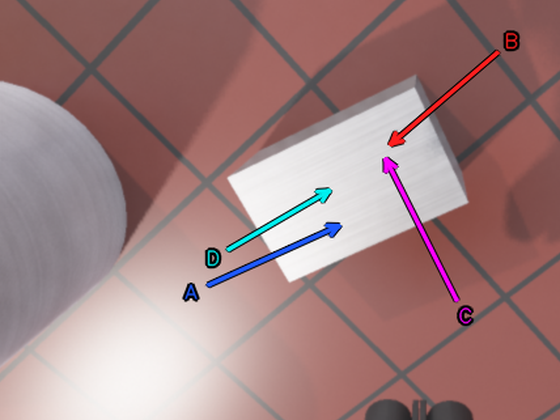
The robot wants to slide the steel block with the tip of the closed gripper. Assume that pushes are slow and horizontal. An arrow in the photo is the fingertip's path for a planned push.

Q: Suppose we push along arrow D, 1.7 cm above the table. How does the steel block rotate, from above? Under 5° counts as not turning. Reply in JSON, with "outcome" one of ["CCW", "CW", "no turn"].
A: {"outcome": "no turn"}
